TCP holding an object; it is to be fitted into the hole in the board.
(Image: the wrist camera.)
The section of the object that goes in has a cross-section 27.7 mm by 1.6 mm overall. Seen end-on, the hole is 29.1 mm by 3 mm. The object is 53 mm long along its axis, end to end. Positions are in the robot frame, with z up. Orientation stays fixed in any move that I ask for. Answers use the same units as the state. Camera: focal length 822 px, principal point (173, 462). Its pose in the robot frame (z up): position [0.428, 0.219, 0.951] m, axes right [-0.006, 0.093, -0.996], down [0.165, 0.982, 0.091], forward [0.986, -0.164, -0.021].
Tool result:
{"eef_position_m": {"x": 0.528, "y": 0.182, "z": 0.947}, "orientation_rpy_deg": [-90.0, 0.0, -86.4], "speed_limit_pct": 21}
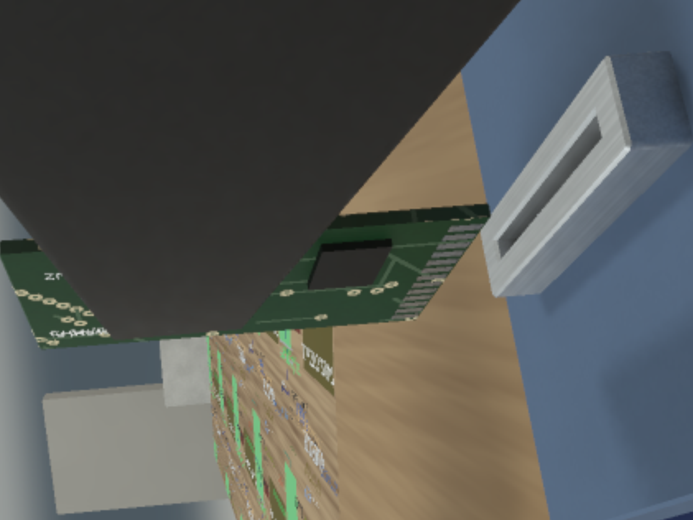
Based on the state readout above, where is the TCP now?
{"x": 0.528, "y": 0.182, "z": 0.947}

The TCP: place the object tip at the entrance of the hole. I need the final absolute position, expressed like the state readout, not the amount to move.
{"x": 0.531, "y": 0.172, "z": 0.933}

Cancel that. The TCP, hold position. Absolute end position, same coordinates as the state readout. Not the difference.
{"x": 0.528, "y": 0.182, "z": 0.947}
